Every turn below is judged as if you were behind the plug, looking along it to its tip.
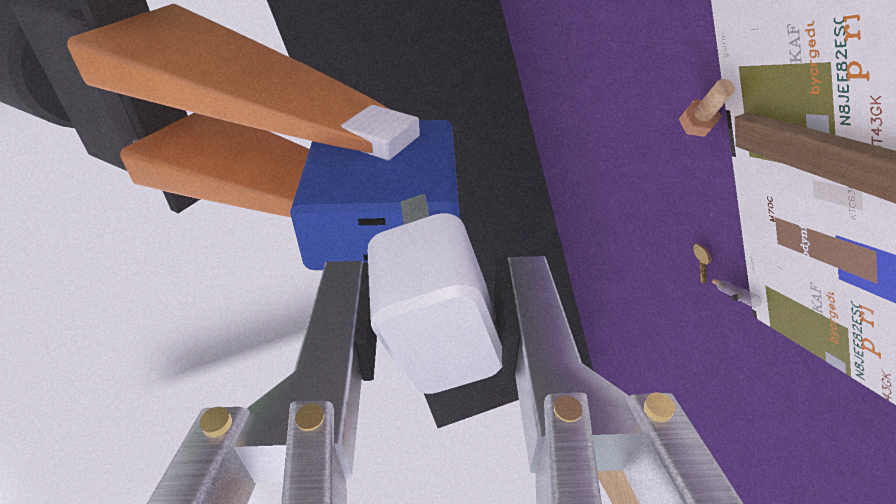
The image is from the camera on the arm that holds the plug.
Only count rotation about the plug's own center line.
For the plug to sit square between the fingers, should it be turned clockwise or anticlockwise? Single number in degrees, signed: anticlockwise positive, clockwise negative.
-17

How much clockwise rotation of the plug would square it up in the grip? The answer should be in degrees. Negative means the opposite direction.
17
